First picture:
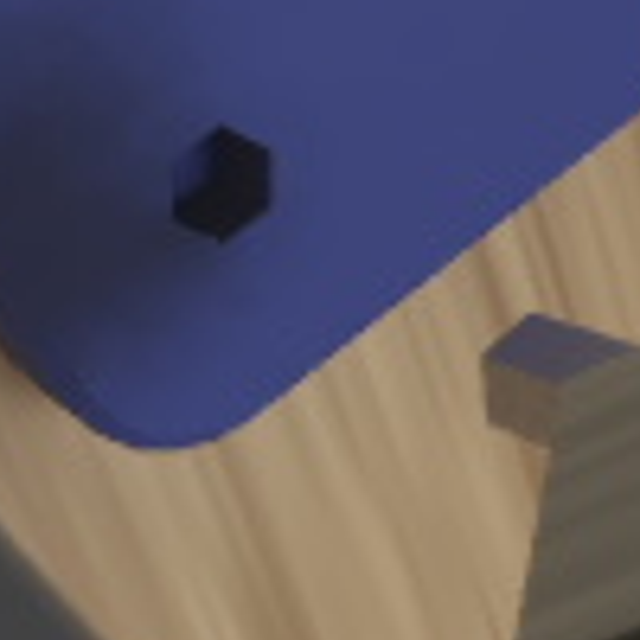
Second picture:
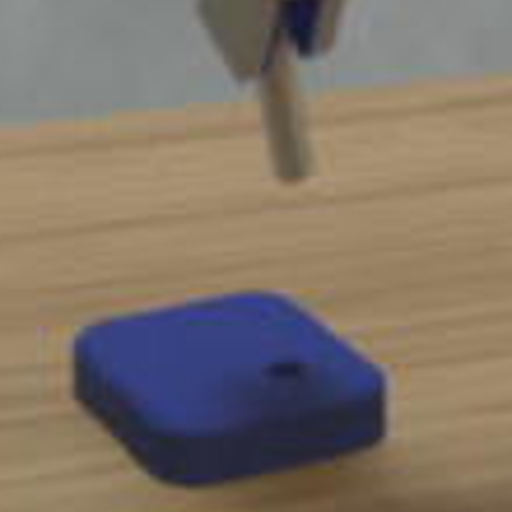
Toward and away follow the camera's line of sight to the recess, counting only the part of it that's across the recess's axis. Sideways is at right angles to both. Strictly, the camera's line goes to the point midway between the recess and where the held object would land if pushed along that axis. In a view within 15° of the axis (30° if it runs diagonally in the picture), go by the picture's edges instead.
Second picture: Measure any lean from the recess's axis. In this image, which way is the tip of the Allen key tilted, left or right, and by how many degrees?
Right, 10 degrees
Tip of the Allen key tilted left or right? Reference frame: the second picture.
Right
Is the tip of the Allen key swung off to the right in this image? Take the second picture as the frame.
Yes.
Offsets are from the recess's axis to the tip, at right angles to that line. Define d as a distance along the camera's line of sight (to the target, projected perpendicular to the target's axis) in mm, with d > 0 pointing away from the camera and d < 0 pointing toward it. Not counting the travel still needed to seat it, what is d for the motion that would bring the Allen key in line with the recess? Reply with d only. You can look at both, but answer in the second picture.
-1.0
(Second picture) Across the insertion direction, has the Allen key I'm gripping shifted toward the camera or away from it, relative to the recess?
It has shifted away from the camera.
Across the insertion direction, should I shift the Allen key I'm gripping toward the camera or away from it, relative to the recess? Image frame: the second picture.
I should shift it toward the camera.
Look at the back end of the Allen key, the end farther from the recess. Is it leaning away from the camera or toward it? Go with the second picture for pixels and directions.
Toward it
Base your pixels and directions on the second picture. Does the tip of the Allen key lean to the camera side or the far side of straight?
It leans to the far side, by 5°.
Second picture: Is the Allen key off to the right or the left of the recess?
It's off to the right.
